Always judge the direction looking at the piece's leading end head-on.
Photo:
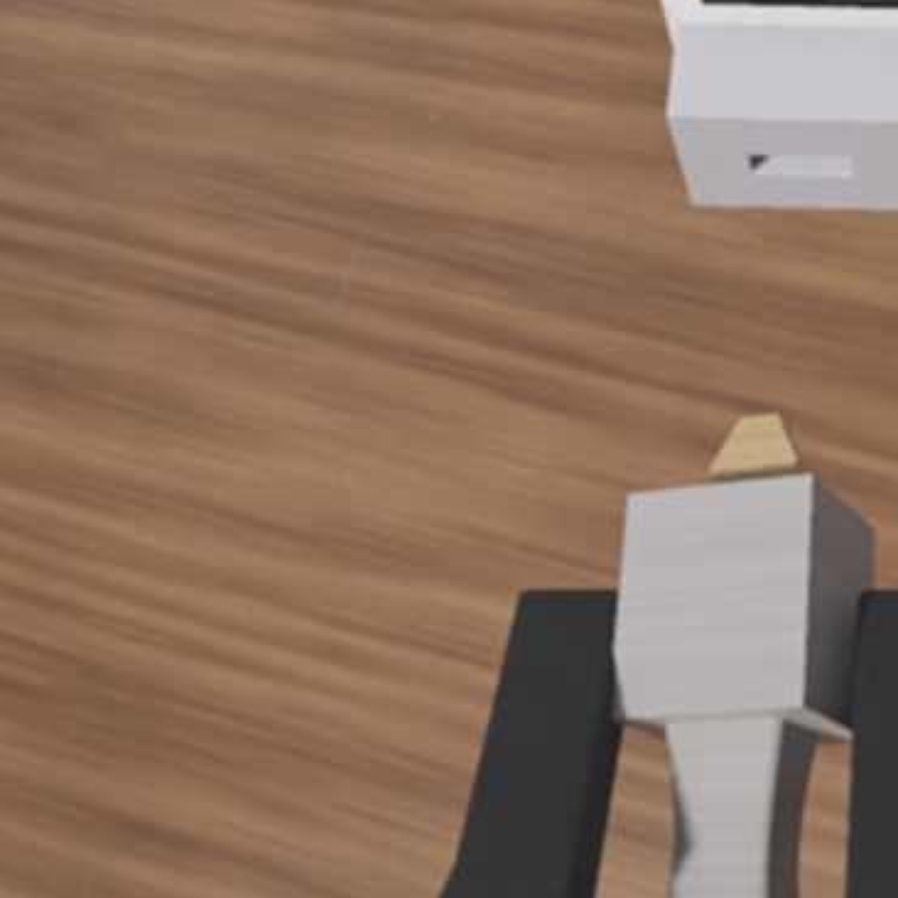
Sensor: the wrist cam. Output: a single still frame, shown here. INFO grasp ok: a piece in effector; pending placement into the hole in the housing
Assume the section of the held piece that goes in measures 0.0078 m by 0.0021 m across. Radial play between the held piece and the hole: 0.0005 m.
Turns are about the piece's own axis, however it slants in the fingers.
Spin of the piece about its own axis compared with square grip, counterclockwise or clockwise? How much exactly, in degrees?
clockwise, 18°
